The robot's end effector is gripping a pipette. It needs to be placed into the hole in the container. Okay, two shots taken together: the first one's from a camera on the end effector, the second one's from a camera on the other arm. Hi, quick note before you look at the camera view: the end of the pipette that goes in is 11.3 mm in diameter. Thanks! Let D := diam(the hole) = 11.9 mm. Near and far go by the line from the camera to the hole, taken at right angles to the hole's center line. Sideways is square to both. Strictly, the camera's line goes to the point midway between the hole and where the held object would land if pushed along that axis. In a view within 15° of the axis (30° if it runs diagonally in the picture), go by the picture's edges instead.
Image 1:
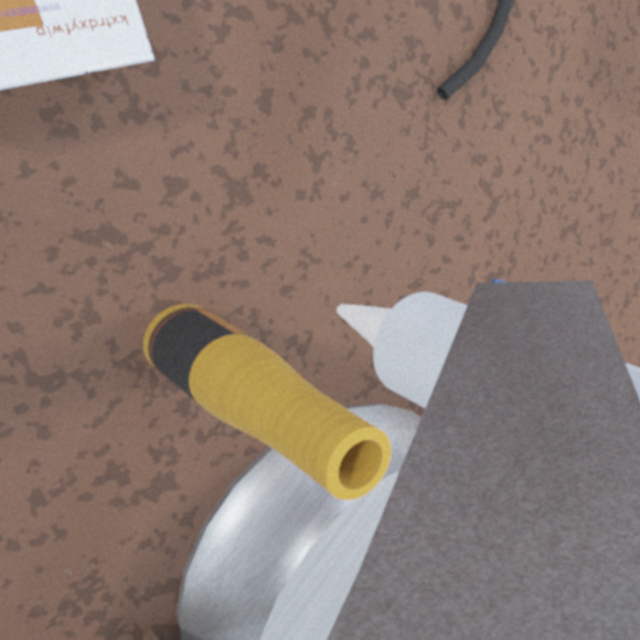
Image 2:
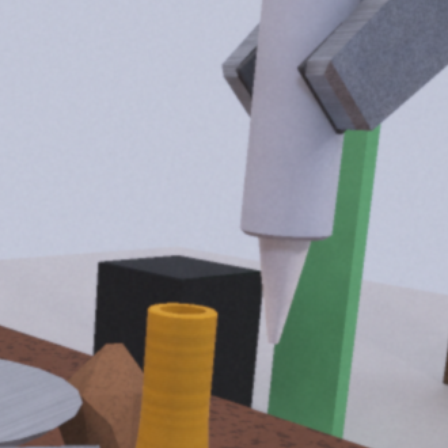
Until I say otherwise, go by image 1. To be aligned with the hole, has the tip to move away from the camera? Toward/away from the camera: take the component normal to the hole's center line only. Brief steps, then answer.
Image 1: tip at (341, 309), hole at (361, 464)
Image 2: tip at (273, 342), hole at (182, 309)
Let g be the gap along the axis, d the offset away from image 1's camera, and s the offset downward in image 1
s ≈ -25.9 mm
In image 1 it looks -21.8 mm out along the axis: 0.7 g + 0.71 d + 0.08 s = -21.8
In image 2 it looks 20.1 mm across the axis (right is positive): -0.96 d + 0.27 s = 20.1
Solving: g = 0.4 mm, d = -28.2 mm
Answer: Yes
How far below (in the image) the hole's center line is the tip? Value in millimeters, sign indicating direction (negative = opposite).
-25.9
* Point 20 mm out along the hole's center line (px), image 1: (416, 503)
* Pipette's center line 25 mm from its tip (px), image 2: (285, 229)
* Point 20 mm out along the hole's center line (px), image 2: (188, 231)
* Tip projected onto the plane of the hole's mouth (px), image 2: (272, 343)
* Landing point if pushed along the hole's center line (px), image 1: (341, 309)
